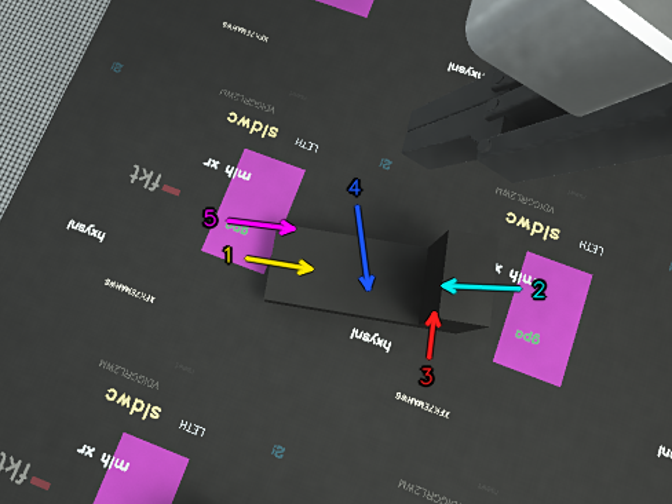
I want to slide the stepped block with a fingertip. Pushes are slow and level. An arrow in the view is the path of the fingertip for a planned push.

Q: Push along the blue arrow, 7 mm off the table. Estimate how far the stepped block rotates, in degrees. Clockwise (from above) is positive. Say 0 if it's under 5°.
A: -25
